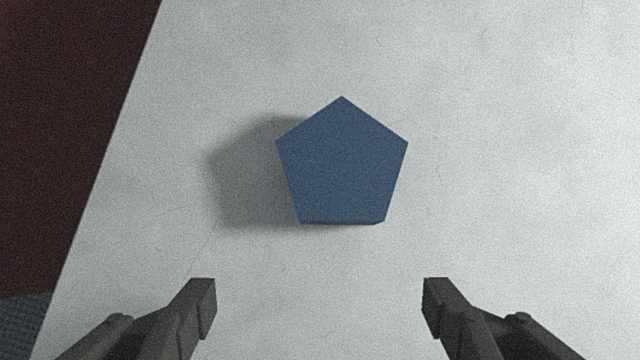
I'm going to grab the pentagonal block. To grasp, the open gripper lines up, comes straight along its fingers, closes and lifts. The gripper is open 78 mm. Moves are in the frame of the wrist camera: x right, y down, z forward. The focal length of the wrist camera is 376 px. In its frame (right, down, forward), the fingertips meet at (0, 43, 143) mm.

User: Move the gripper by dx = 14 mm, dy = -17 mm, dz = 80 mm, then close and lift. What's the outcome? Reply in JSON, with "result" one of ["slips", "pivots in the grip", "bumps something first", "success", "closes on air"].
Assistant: {"result": "success"}

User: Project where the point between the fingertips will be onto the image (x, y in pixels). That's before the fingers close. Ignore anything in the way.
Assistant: (342, 223)

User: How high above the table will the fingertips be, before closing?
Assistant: 26 mm
